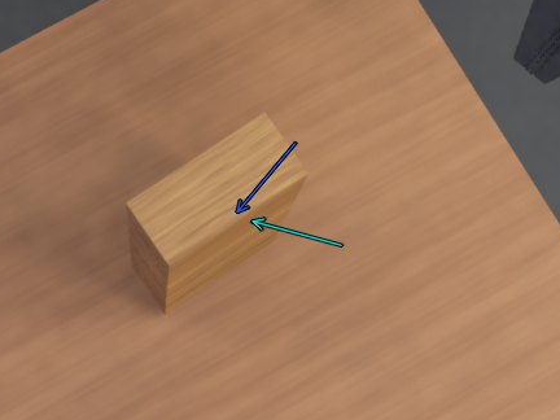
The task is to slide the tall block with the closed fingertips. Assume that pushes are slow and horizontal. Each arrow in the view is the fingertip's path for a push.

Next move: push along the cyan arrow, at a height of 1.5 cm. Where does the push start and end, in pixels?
From (341, 245) to (252, 221)

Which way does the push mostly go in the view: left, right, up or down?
left

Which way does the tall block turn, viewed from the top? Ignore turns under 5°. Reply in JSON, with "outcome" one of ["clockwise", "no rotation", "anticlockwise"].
{"outcome": "anticlockwise"}
